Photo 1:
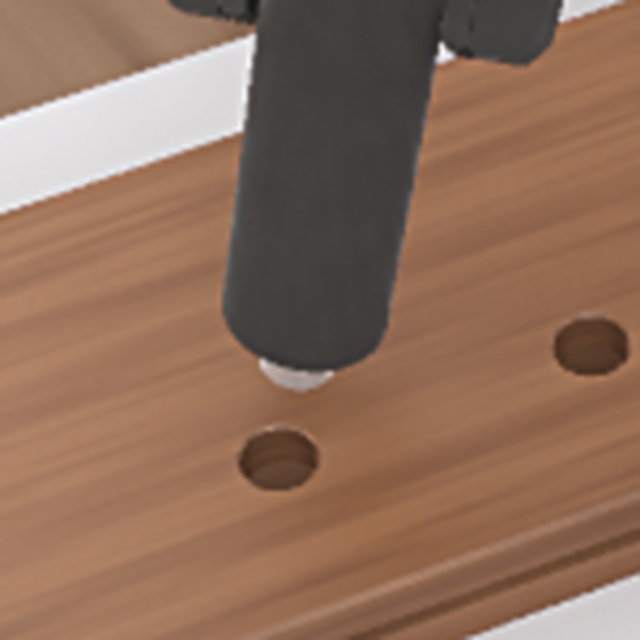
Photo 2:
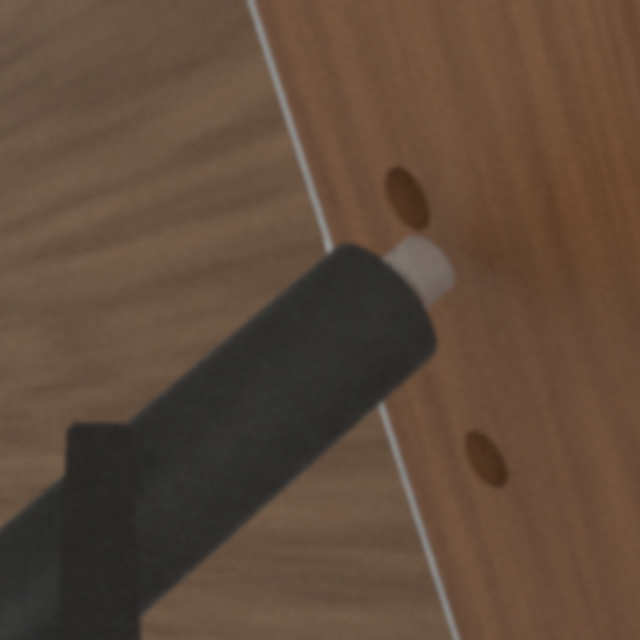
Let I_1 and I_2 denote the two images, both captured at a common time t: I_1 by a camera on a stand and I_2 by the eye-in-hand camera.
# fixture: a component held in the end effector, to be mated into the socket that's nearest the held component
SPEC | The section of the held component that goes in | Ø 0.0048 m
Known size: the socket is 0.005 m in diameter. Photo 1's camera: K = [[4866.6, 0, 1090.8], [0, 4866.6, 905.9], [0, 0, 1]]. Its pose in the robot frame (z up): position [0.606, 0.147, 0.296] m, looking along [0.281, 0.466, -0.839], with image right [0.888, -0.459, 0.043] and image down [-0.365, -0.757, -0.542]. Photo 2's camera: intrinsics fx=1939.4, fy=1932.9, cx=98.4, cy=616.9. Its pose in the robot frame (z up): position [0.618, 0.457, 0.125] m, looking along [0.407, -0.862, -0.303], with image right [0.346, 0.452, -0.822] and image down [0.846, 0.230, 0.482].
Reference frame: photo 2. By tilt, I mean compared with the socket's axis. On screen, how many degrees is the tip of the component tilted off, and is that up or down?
11°, up
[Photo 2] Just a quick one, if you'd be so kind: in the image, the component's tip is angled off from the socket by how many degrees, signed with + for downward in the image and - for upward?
-11°
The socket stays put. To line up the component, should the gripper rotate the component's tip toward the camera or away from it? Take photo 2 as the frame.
Rotate the tip 5° away from the camera.
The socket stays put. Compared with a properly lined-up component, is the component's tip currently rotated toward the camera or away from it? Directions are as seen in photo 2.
The tip is rotated 5° toward the camera.
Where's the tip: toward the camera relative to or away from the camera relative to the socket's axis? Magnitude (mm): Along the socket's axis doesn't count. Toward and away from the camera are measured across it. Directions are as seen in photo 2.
3.3 mm toward
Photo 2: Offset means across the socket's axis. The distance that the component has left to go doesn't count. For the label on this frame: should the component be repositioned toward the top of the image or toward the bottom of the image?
Top
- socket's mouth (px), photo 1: [279, 458]
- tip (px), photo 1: [296, 363]
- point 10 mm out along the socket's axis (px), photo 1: [263, 358]
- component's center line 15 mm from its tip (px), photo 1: [322, 197]
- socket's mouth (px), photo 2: [406, 200]
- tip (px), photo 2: [431, 261]
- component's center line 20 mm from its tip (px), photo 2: [229, 435]
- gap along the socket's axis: 2.5 mm
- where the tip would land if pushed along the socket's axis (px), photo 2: [457, 247]
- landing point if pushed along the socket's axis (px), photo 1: [300, 388]
